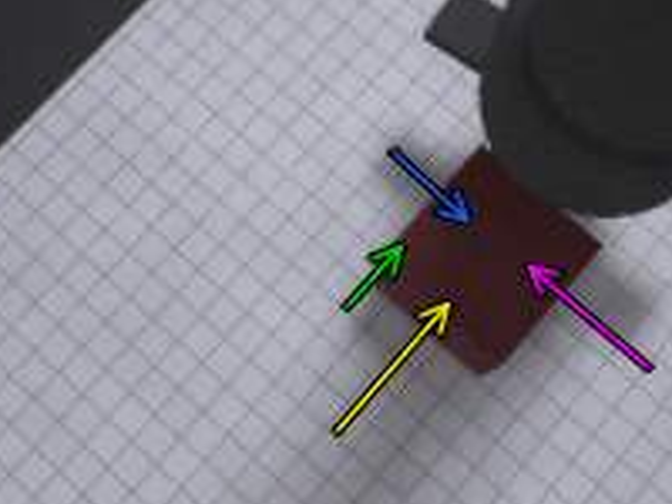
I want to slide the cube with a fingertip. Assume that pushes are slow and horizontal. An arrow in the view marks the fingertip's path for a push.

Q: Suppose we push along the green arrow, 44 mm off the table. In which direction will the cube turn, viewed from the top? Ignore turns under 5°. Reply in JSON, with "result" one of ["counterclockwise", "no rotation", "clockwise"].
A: {"result": "clockwise"}
